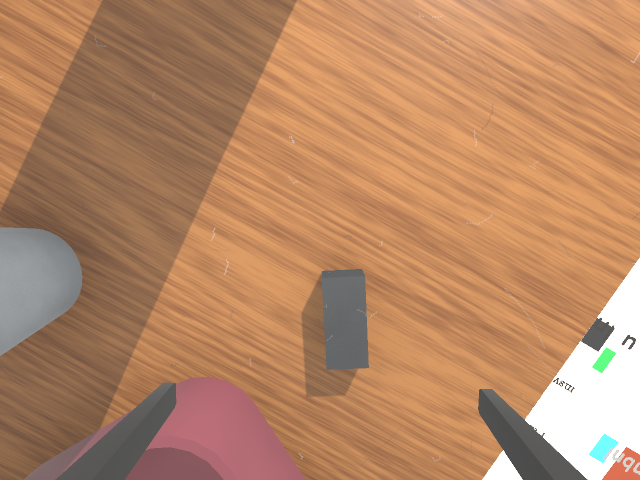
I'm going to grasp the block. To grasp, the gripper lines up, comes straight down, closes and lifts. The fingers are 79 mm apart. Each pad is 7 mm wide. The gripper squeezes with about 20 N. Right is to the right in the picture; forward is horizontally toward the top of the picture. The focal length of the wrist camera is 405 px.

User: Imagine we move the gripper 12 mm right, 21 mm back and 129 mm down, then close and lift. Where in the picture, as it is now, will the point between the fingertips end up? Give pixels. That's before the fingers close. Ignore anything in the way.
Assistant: (348, 320)

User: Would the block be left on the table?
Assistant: No.

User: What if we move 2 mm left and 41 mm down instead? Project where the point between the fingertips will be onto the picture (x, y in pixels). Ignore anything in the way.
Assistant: (322, 339)

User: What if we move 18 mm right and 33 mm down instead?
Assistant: (380, 348)
